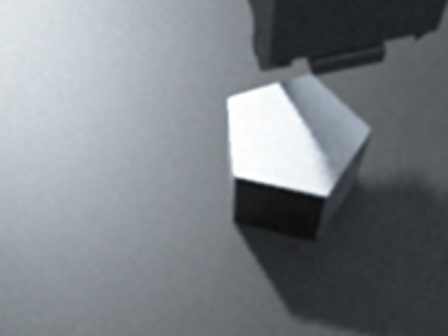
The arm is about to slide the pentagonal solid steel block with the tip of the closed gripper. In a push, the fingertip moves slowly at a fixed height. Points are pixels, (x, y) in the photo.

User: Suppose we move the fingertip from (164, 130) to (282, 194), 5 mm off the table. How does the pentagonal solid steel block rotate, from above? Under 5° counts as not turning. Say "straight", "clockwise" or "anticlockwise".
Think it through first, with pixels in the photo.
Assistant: In the photo, it goes mostly right.
The center of mass is at (290, 160). Projected to the push's height, it's at (287, 176).
The push's line passes below the center of mass.
Pushing right, below the center of mass, turns it counterclockwise.
Answer: anticlockwise
